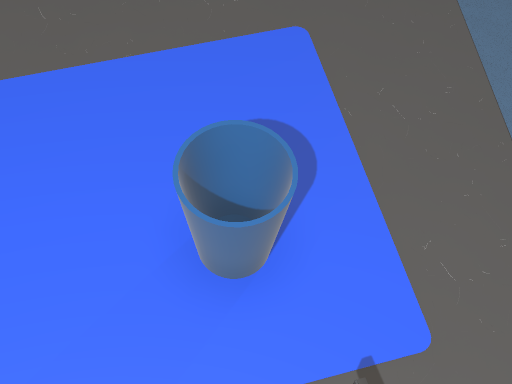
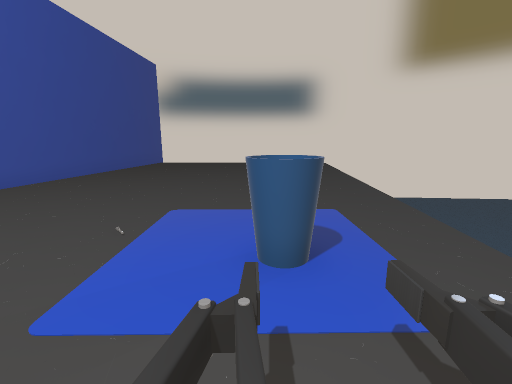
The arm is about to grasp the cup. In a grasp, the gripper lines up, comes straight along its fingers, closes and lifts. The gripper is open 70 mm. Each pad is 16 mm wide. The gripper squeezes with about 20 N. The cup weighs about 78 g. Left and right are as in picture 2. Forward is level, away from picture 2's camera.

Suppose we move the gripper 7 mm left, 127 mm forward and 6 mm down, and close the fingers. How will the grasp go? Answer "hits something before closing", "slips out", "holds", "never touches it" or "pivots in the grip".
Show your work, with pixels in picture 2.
Open fingertips: [250, 218] and [318, 217]
Their height above the table: 46 mm
Way in: clear.
The fingers overlap it by 26 mm from their tips.
Width at the pads: 64 mm
Once gripped, the pads press on it about 20° from head-on.
Weight: about 78 g
Center of mass: [283, 210]
The pads can hold that.
Answer: holds

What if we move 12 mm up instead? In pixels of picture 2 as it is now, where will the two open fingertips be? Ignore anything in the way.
[258, 254] and [388, 253]

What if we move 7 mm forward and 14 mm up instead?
[258, 246] and [382, 245]

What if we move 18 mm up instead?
[258, 245] and [389, 243]

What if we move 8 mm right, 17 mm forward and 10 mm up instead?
[271, 246] and [387, 245]

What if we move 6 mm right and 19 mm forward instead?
[267, 260] and [380, 258]

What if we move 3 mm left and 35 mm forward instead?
[254, 249] and [356, 248]

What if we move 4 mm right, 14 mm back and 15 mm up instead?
[267, 262] and [413, 260]

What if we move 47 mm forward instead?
[257, 242] and [353, 241]
